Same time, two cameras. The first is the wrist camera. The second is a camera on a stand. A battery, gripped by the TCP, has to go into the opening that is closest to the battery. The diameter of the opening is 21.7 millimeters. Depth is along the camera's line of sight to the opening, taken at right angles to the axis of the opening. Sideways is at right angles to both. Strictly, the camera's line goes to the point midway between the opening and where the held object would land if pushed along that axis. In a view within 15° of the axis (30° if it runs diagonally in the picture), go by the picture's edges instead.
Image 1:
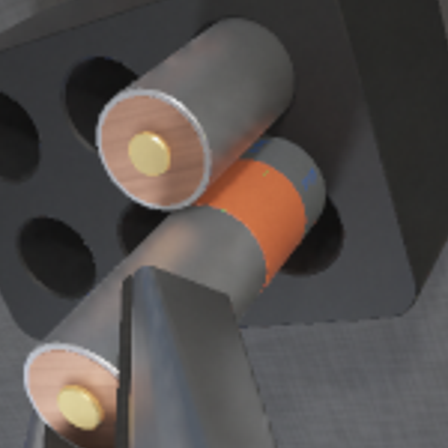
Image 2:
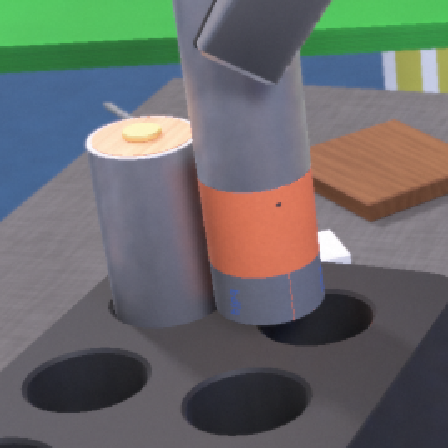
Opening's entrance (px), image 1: (289, 226)
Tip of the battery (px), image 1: (275, 185)
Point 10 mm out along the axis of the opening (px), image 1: (270, 250)
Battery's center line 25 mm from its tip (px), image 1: (219, 248)
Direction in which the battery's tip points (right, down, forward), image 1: [0.47, -0.55, 0.69]
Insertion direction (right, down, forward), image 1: [0.45, -0.54, 0.71]
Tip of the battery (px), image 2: (270, 299)
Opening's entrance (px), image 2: (316, 316)
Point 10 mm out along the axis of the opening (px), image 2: (311, 270)
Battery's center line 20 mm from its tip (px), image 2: (259, 207)
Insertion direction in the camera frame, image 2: [0.03, 0.88, 0.48]
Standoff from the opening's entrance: 2 mm
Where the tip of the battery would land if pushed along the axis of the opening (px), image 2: (271, 308)
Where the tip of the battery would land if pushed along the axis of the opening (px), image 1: (279, 181)
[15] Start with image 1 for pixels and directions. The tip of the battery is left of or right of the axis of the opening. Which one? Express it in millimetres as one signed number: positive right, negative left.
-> -7
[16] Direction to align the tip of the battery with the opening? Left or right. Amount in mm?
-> 7 mm right
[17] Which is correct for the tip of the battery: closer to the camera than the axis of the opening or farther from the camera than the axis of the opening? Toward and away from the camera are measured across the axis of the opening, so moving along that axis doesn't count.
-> Closer
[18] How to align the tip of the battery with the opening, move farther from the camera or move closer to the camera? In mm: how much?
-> 7 mm farther
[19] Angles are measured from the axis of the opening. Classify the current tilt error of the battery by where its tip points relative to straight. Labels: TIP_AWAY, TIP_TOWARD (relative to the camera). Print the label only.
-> TIP_TOWARD
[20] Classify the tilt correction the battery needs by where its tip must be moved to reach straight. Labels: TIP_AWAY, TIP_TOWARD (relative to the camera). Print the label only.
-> TIP_AWAY
